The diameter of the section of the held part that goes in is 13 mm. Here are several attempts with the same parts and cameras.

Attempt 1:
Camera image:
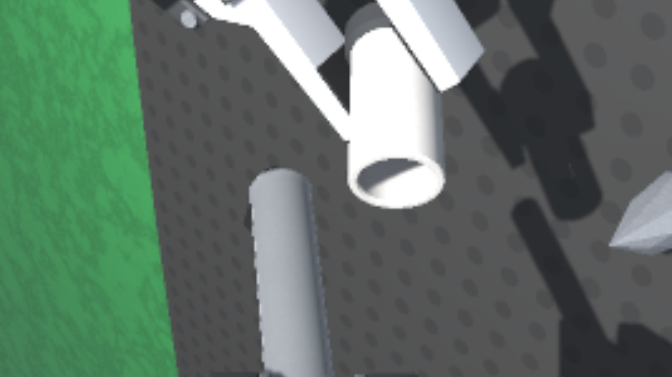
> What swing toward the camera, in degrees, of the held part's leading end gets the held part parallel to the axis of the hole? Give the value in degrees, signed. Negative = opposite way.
1

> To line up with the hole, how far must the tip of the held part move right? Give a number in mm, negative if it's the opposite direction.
25.3

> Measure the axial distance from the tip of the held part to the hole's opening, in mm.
1.2 mm

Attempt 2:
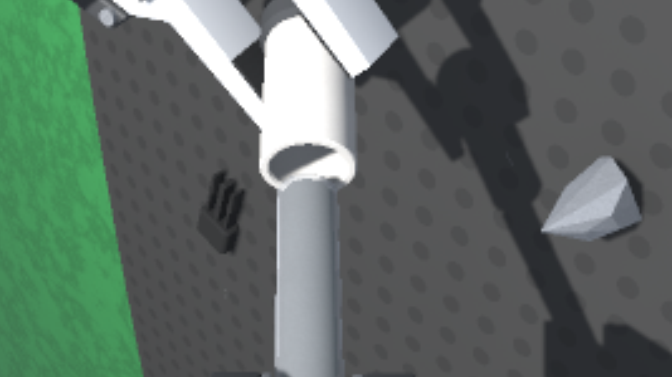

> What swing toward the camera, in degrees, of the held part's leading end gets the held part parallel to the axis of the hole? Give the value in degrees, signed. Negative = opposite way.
2

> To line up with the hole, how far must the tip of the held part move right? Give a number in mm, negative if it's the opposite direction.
0.2

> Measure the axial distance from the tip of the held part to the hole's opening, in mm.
2.4 mm

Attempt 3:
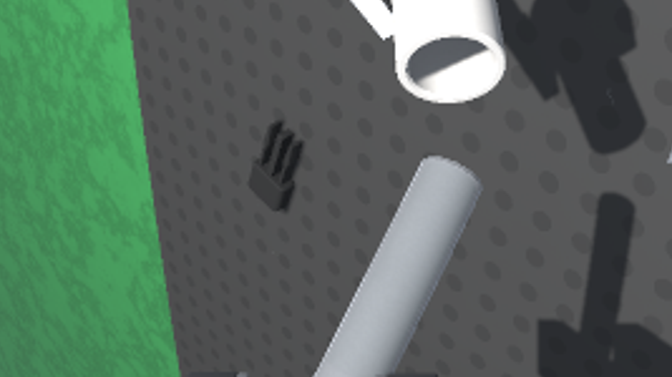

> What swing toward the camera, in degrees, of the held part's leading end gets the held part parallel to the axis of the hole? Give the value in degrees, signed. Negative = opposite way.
-14

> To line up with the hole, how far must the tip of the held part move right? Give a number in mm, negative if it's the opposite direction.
1.7

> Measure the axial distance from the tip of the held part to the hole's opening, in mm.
12.0 mm
